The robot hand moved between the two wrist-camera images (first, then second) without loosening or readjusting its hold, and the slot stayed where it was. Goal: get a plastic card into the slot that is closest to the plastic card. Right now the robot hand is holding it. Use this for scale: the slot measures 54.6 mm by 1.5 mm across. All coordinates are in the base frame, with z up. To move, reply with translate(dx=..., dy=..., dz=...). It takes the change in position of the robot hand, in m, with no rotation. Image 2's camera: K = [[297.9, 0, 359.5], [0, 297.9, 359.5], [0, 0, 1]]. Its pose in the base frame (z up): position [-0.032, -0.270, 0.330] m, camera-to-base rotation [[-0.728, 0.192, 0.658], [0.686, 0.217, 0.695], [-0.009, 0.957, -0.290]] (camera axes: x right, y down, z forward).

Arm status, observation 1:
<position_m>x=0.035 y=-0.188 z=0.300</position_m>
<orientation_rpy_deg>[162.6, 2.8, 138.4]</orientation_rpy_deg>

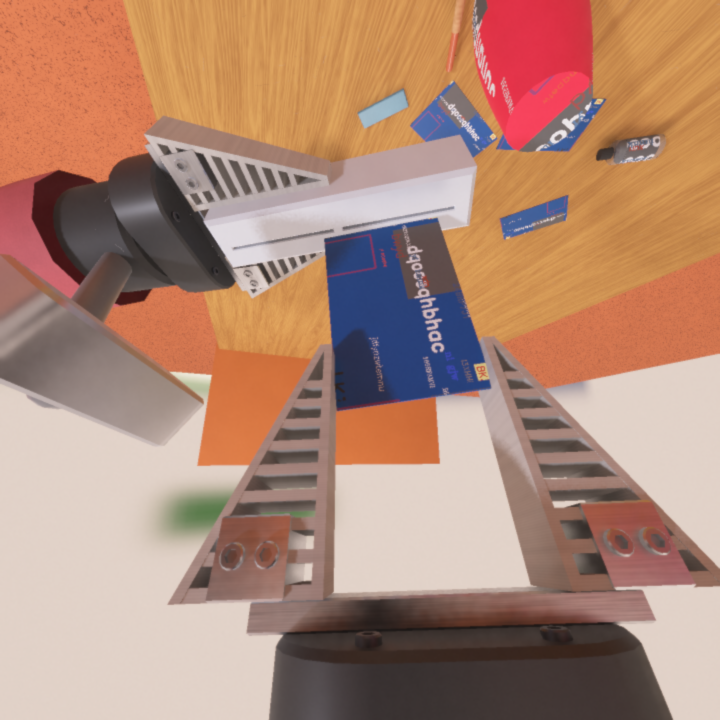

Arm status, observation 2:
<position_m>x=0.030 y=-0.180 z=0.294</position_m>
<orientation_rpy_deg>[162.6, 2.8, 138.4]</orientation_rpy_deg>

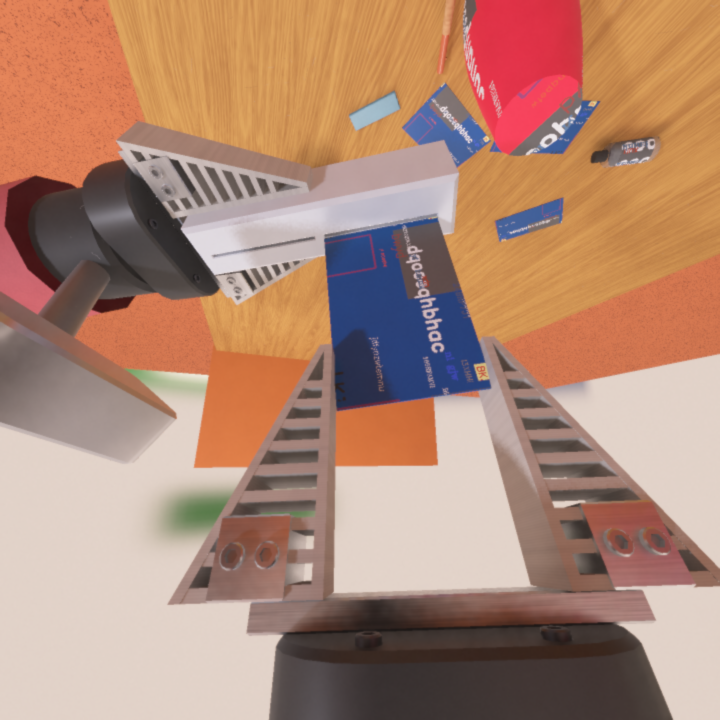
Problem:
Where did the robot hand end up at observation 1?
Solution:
x=0.035 y=-0.188 z=0.300
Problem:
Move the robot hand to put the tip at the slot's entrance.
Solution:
translate(dx=0.000, dy=0.000, dz=-0.002)
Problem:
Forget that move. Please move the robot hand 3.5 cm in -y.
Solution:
translate(dx=0.000, dy=-0.035, dz=0.000)
